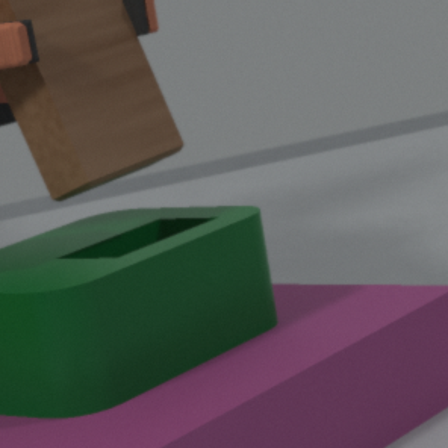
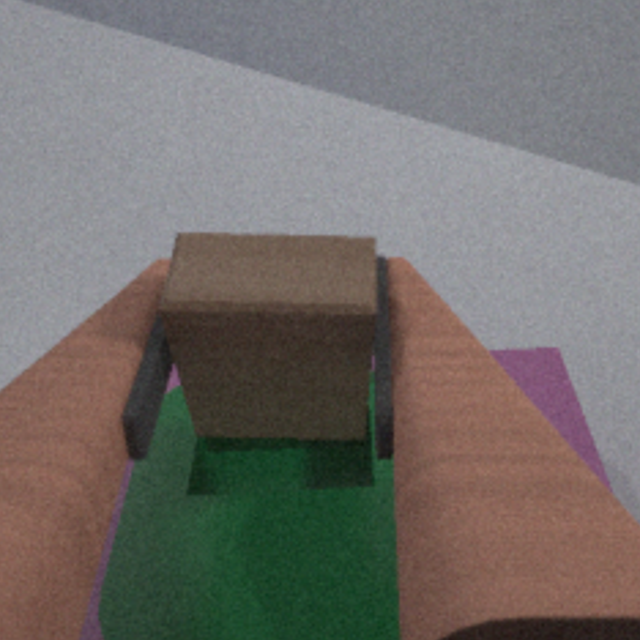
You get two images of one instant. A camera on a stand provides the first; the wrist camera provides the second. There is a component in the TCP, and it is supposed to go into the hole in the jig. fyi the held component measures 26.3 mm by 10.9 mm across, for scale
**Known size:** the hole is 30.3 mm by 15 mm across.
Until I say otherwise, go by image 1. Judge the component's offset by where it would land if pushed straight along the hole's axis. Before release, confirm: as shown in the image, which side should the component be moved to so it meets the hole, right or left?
Right
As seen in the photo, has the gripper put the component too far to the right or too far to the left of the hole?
It has put it too far to the left.
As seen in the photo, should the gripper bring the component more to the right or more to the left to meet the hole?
It should bring it more to the right.
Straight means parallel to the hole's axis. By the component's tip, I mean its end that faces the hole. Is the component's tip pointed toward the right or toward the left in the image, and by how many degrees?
Toward the right, 14°
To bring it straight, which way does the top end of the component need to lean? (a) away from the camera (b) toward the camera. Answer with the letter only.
b
